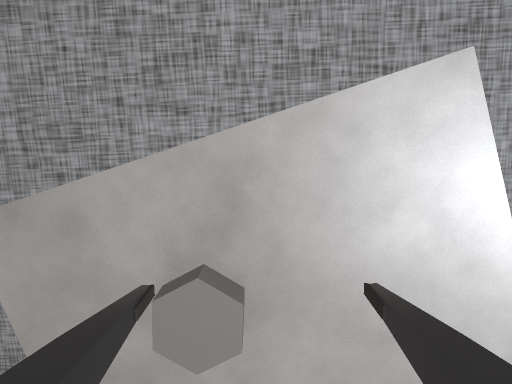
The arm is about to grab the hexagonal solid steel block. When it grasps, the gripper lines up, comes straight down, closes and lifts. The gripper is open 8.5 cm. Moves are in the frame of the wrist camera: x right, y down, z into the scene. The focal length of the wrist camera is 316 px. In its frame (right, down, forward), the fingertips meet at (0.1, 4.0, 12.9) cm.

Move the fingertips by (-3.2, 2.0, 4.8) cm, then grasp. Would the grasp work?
Yes

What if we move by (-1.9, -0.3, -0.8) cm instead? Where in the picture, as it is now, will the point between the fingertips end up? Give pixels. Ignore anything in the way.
(209, 286)

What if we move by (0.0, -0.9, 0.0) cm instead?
(259, 267)

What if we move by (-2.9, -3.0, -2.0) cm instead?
(176, 220)

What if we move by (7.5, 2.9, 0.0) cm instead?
(442, 359)
